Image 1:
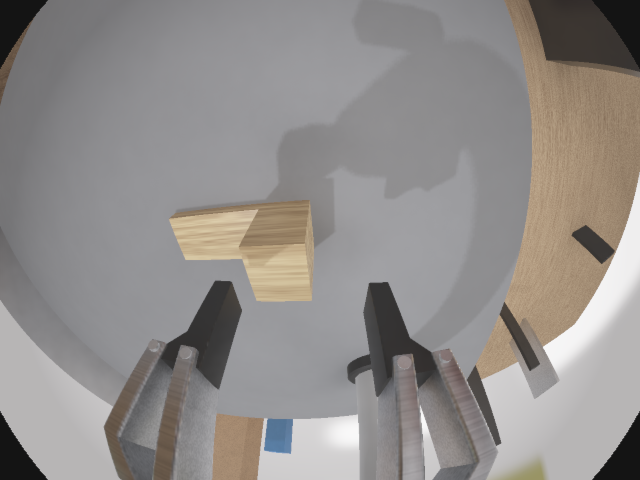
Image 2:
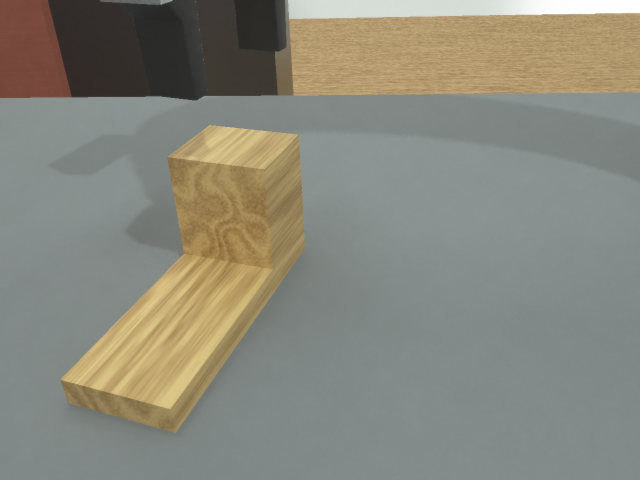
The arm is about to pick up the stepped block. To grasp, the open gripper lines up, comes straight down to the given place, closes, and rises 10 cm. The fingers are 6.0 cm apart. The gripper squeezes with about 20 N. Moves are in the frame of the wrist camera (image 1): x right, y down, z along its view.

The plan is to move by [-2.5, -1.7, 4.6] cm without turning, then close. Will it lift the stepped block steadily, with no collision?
Yes
